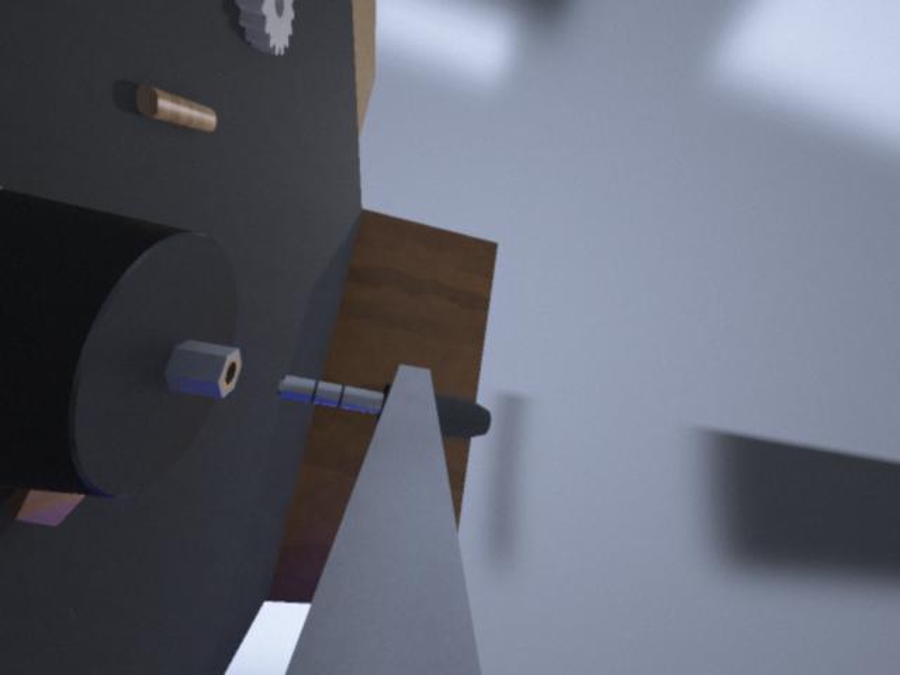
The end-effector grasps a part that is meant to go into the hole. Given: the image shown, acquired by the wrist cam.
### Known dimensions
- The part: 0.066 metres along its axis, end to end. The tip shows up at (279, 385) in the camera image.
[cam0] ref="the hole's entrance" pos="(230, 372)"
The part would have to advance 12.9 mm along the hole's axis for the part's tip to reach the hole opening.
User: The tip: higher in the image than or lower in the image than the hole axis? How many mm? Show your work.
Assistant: Tip at (279, 385), hole at (230, 372)
Gap along the axis ≈ 12.9 mm
Pushed straight in, it lands at (230, 377)
Its miss has a component of 4.5 px toward the bottom of the picture
Scale that way ≈ 3.74 px/mm
Offset = 4.5 / 3.74 = 1.2 mm
=> lower, 1.2 mm
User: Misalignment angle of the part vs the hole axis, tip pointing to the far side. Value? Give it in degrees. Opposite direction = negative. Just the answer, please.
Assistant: -9
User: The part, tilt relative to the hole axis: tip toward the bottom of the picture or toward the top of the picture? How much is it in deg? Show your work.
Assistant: Tip at (279, 385)
50 mm back along its center line: (442, 414)
If it were straight, that would be at (450, 412)
The difference has a component of 3.4 px toward the bottom of the picture
At about 3.22 px/mm, that's 3.4 / 3.22 = 1.1 mm
Its rear end leans asin(1.1 / 50) = 1° that way, so its tip points toward the top of the picture
=> up, 1°
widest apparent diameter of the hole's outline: 25 px
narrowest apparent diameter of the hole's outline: 9 px
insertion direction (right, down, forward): [-0.96, -0.20, -0.19]
